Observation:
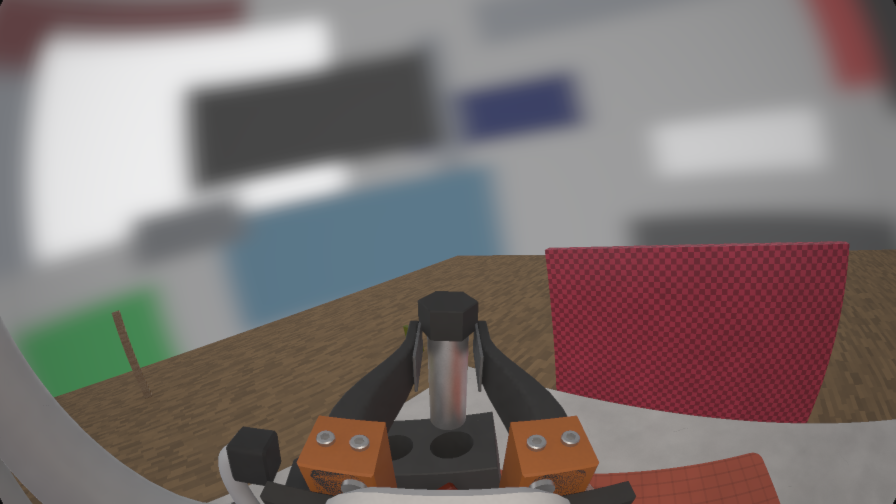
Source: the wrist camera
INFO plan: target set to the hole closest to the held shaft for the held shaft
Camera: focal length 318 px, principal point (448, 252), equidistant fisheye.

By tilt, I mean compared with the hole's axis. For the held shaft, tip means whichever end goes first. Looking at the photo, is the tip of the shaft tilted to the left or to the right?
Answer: To the left.

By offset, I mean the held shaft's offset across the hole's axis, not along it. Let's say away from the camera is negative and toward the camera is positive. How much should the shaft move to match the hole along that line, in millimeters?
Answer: +8 mm

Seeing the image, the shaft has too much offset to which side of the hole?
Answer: The right

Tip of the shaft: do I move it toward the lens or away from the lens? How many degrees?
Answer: Toward the lens, 10°
